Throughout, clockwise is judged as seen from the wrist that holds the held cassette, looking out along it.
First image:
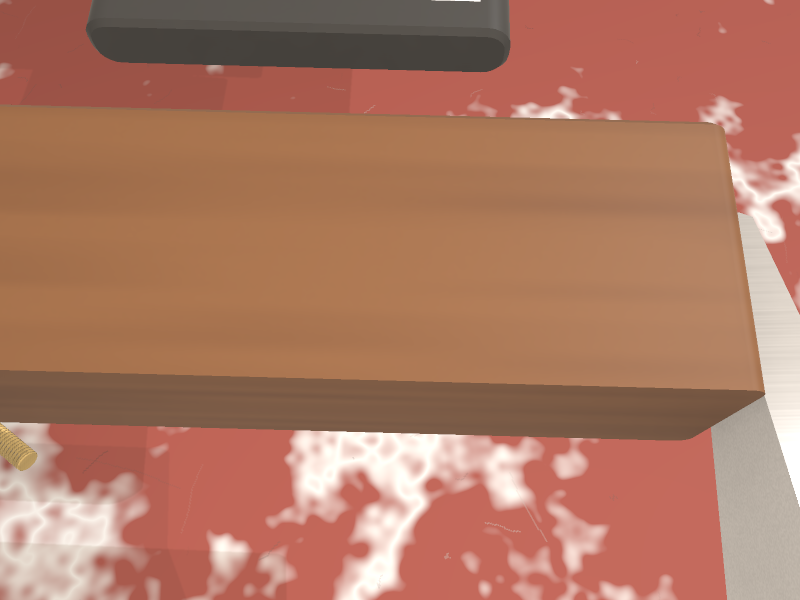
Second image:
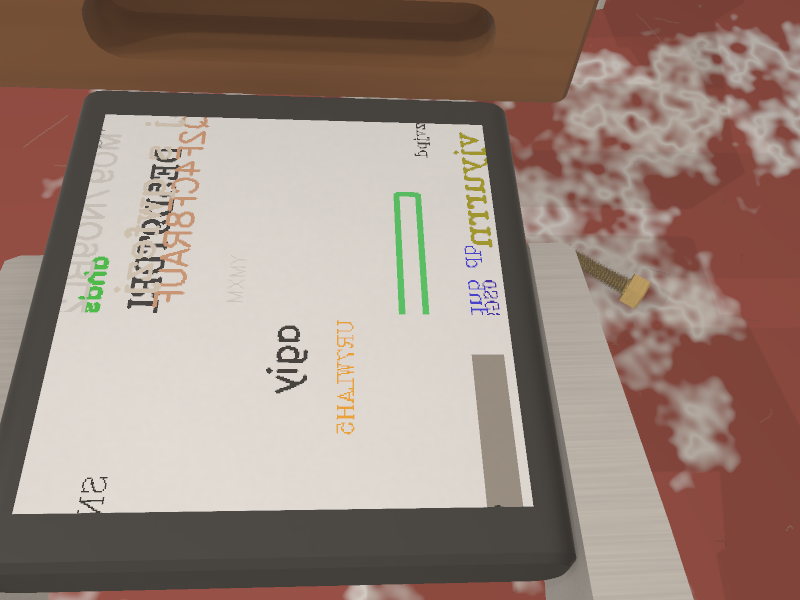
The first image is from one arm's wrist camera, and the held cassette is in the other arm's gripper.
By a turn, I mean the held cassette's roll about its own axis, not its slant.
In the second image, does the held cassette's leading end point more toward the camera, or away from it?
away
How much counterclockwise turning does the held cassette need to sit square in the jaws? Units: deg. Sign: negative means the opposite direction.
4
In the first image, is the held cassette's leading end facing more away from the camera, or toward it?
toward
